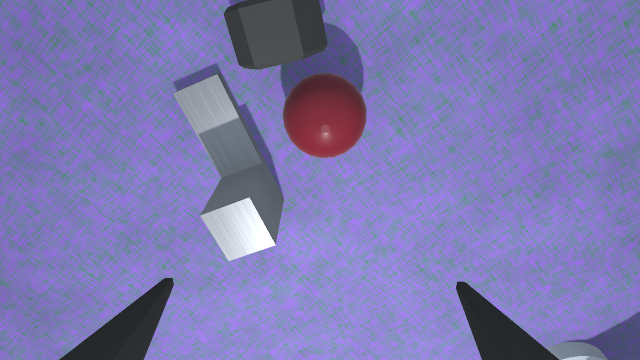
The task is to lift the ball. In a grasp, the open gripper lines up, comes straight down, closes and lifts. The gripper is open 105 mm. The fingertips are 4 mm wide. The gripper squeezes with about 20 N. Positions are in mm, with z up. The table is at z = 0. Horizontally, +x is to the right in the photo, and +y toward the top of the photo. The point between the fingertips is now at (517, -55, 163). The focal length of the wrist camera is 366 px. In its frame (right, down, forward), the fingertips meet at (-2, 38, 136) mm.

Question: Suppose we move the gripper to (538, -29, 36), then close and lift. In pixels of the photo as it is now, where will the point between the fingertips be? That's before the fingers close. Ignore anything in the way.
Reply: (350, 119)

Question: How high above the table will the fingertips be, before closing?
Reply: 36 mm

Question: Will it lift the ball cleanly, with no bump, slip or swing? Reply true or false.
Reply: true

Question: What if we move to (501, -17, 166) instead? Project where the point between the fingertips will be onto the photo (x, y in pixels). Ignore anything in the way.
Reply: (266, 196)

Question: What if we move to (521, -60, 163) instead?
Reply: (327, 294)

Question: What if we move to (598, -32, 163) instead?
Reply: (551, 230)

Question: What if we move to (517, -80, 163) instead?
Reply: (315, 331)
